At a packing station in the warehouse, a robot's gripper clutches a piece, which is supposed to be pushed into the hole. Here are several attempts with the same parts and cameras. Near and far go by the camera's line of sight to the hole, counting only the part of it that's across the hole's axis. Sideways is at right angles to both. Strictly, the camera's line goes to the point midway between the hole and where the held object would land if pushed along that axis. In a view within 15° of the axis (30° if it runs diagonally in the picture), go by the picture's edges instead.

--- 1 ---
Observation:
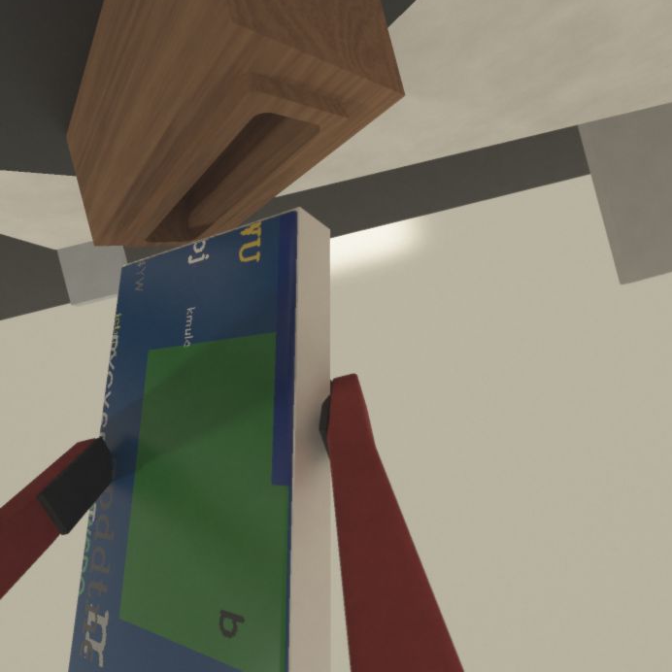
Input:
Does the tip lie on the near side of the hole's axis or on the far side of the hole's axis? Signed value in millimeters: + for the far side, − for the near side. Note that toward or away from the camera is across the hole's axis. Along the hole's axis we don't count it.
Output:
14.2
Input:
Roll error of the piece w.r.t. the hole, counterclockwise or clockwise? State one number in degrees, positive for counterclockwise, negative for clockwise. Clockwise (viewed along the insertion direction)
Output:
-17.7
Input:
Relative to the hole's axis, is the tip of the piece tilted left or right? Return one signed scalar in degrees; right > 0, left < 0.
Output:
16.6
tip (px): (215, 249)
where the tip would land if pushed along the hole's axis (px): (206, 215)

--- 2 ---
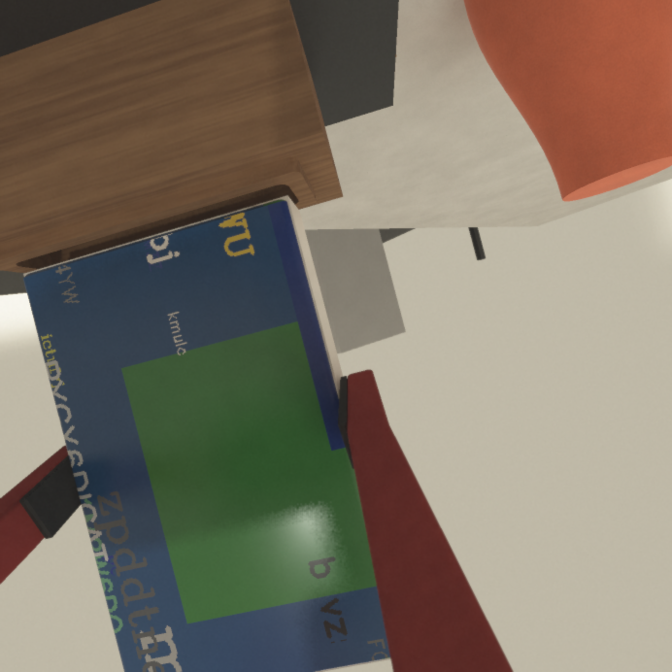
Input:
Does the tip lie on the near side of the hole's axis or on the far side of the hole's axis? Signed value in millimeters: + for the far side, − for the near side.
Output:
0.0
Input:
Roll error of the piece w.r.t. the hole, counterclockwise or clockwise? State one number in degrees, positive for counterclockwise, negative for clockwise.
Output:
0.0
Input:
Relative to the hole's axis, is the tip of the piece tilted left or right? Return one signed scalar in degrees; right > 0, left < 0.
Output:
0.0
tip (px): (165, 241)
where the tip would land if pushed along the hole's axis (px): (162, 232)

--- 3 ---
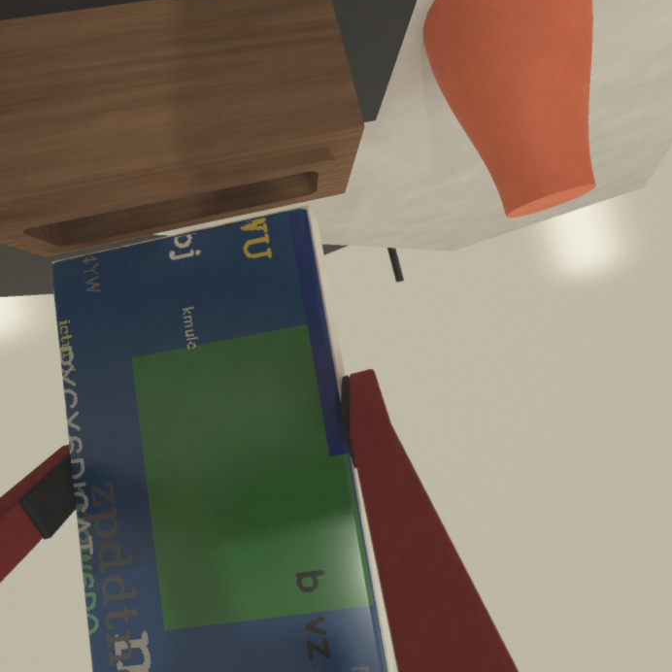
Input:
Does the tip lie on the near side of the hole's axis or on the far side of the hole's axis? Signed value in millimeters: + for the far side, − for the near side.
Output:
4.5
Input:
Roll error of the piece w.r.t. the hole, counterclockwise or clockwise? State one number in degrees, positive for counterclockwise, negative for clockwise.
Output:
12.4
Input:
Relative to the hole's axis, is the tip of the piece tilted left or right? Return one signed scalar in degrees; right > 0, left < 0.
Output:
5.9
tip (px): (187, 242)
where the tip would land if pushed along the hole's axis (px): (181, 215)

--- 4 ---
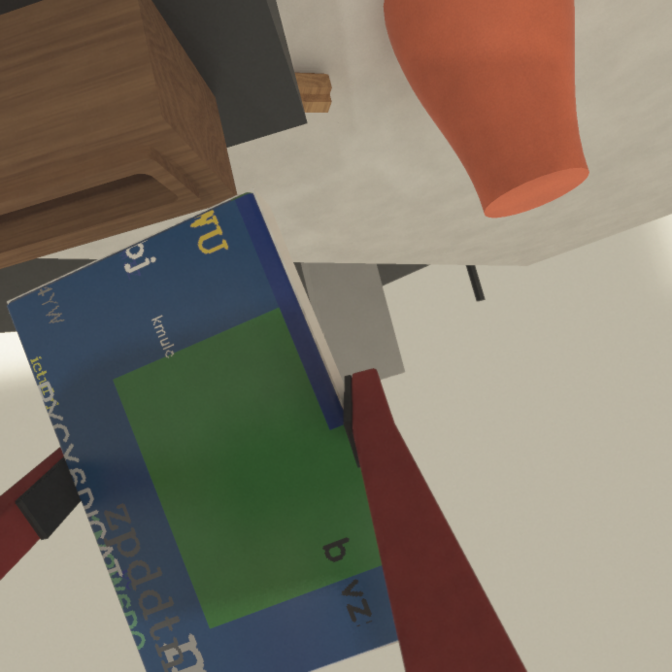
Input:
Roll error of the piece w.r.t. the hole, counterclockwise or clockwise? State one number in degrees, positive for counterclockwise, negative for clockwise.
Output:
0.9
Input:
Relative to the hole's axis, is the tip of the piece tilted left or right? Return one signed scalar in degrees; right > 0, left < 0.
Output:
-9.5
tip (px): (141, 252)
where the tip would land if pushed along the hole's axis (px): (132, 203)

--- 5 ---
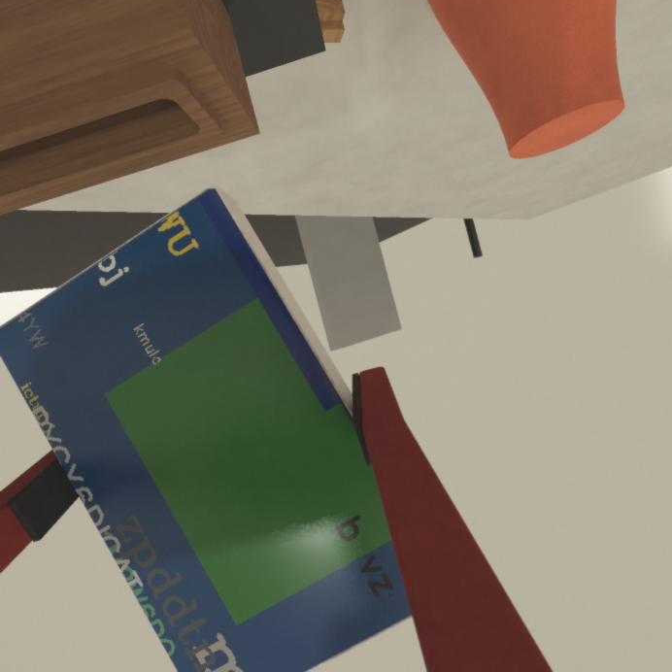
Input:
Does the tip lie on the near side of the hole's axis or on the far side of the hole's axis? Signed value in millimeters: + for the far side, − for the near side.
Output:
3.3
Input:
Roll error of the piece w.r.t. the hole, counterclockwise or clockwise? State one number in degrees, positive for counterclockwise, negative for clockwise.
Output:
0.0
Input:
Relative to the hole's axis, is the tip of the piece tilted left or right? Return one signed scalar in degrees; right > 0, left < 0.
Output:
-13.1
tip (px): (115, 265)
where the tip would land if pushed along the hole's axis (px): (89, 164)

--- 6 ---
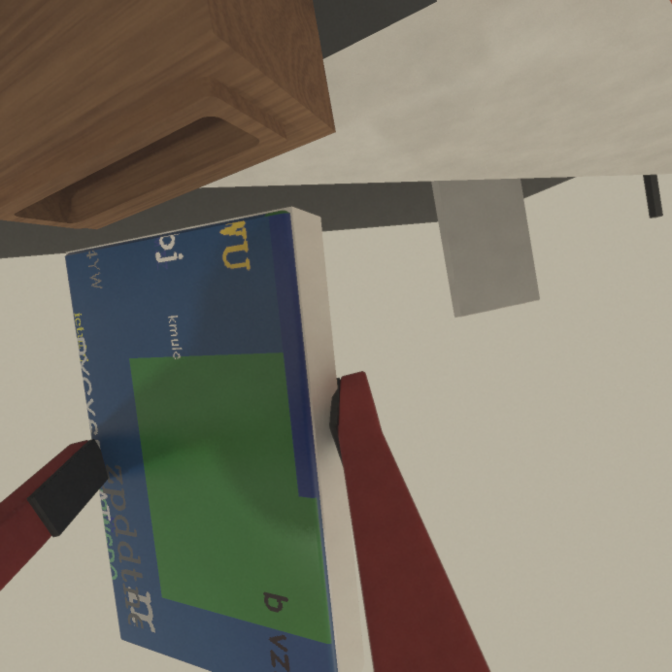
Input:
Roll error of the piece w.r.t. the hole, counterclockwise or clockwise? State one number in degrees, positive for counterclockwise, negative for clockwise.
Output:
-2.7
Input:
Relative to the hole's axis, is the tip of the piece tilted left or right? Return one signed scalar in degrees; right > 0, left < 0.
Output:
3.4
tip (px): (182, 236)
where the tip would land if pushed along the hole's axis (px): (171, 177)

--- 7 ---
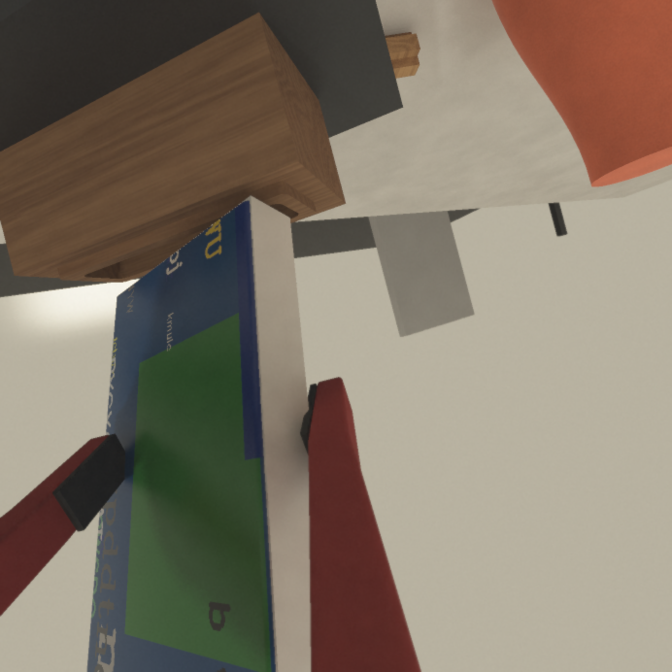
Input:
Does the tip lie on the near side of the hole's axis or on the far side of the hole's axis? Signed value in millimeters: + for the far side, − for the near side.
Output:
-3.5
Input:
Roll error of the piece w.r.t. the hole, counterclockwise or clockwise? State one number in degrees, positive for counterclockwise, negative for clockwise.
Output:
17.7
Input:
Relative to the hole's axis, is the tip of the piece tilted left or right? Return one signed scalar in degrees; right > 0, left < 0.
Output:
12.2
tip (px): (193, 261)
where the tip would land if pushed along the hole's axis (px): (188, 243)

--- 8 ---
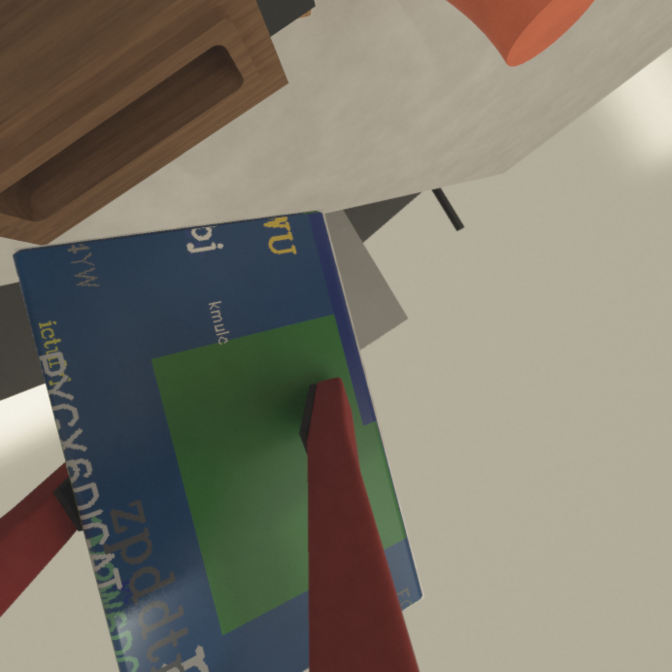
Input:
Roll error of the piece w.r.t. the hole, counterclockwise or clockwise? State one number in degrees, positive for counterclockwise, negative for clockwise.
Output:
-26.8
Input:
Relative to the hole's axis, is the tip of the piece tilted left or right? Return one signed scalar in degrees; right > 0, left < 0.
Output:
15.2
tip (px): (189, 234)
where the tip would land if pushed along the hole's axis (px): (132, 136)
